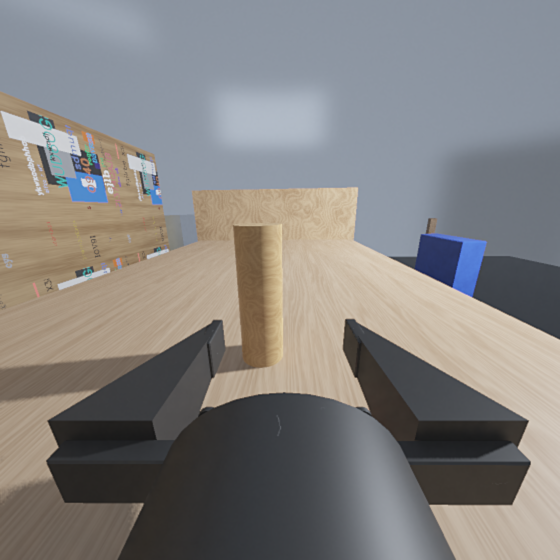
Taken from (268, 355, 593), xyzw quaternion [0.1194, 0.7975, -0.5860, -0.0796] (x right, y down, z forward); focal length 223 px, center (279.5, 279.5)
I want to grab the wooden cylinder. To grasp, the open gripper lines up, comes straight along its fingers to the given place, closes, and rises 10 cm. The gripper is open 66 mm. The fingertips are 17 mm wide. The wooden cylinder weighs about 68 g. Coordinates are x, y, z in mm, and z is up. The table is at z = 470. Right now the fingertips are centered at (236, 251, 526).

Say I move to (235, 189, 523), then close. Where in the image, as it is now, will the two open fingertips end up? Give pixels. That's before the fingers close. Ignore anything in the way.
(221, 300) and (302, 299)

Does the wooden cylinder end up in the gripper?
Yes.

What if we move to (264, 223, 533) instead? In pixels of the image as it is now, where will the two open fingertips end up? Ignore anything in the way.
(176, 309) and (281, 309)

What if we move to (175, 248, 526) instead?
(322, 317) and (426, 316)
